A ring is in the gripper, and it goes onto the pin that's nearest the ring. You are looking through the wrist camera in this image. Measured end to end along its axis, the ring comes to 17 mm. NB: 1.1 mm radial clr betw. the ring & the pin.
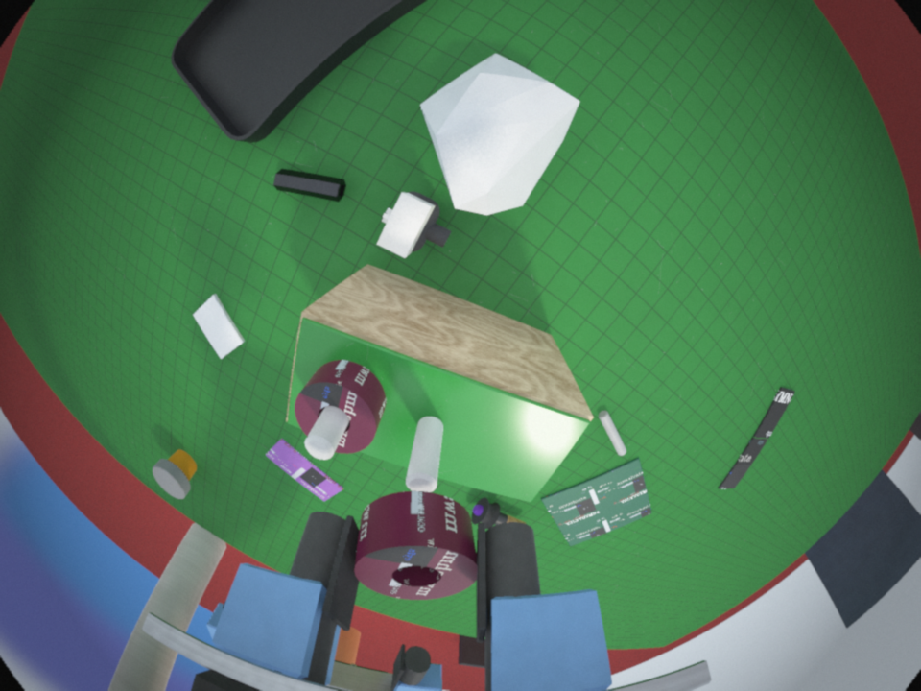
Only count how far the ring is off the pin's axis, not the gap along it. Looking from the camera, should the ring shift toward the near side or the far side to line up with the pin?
Far side
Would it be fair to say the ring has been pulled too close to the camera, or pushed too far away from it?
pulled
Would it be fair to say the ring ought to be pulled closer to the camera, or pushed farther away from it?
pushed
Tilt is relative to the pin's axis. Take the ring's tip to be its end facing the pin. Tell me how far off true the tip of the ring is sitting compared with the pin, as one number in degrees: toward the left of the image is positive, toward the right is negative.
7°
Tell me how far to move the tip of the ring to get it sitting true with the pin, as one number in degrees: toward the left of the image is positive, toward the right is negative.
-7°
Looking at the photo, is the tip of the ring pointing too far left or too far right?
It's pointing too far left.
